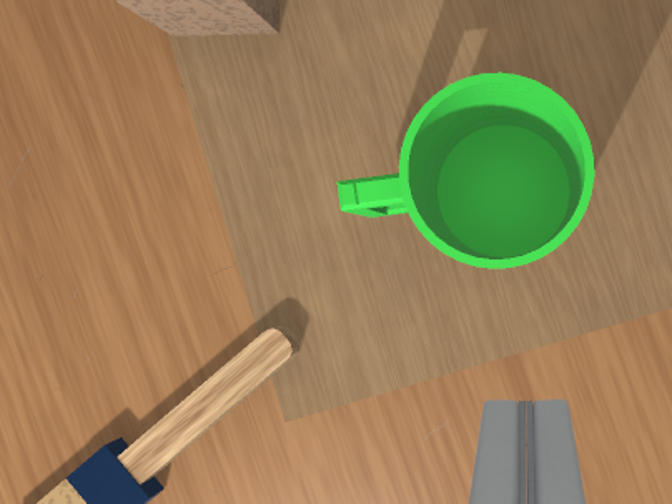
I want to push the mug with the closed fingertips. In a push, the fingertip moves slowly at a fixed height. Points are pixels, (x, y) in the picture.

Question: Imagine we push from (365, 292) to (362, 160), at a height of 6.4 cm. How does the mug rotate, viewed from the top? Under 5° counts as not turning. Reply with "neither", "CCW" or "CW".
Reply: CW
